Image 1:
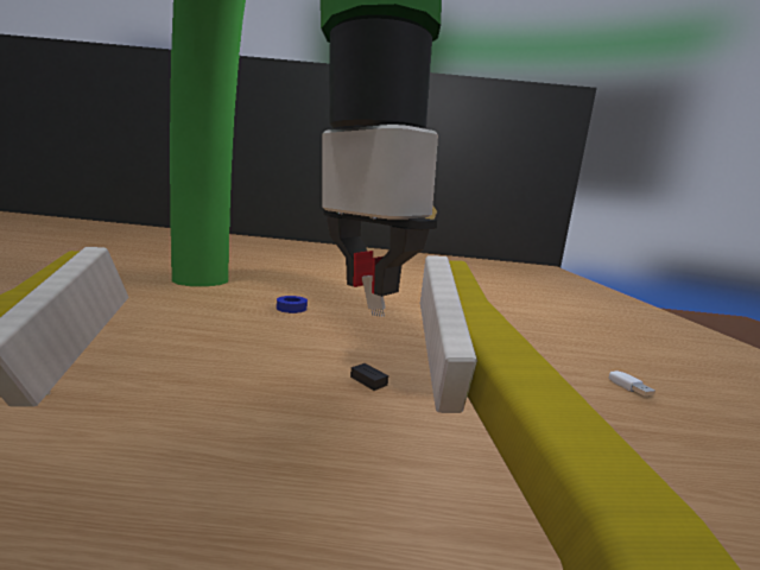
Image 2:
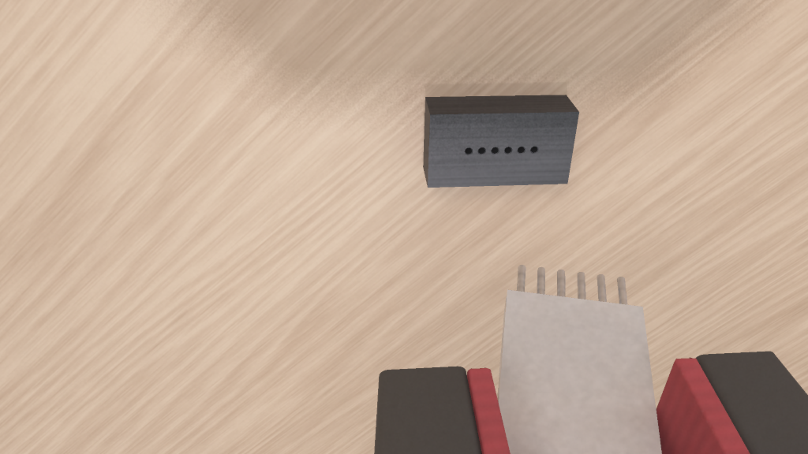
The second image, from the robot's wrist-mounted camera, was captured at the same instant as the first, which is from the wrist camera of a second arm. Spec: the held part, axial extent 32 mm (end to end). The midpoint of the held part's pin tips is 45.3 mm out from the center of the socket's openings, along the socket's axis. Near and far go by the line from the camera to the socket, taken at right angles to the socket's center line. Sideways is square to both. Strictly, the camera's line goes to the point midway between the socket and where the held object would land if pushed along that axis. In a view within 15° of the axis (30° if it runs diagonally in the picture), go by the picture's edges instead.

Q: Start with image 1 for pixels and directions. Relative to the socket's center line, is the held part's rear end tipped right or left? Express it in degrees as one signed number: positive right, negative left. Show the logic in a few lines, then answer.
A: Leading end at (378, 316)
30 mm back along its center line: (370, 278)
If it were straight, that would be at (382, 278)
The difference has a component of 11.1 px left
At about 1.31 px/mm, that's 11.1 / 1.31 = 8.5 mm
Its rear end leans asin(8.5 / 30) = 16° that way, so its leading end points right
Final answer: -16

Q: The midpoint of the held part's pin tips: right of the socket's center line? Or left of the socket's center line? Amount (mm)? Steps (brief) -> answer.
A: Leading end at (378, 316), socket at (369, 371)
Gap along the axis ≈ 45.3 mm
Pushed straight in, it lands at (373, 369)
Its miss has a component of 3.3 px right
Scale that way ≈ 1.25 px/mm
Offset = 3.3 / 1.25 = 2.6 mm
Final answer: Right, 2.6 mm

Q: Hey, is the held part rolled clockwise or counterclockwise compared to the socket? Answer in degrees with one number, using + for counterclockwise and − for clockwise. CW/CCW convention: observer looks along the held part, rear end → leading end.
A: 0

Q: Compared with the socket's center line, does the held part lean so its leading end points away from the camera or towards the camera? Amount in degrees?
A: Towards, 3 degrees

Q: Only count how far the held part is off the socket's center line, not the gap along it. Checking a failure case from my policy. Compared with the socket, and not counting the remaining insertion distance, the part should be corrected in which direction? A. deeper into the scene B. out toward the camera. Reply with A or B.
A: B

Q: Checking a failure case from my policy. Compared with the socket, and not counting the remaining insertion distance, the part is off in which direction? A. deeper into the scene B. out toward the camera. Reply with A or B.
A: A
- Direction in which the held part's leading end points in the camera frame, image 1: [0.19, 0.97, 0.15]
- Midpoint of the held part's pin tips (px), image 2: (571, 273)
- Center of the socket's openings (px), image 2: (501, 150)
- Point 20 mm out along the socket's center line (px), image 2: (525, 203)
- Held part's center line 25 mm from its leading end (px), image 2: (574, 443)
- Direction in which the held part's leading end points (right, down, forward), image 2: [0.16, -0.65, 0.74]
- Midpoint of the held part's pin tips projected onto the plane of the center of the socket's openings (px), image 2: (501, 130)

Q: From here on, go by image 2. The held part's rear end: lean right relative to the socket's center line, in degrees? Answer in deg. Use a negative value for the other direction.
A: -17

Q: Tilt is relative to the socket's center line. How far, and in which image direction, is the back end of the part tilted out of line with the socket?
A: 17° to the left

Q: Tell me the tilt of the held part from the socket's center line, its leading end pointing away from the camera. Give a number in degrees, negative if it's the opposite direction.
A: -1
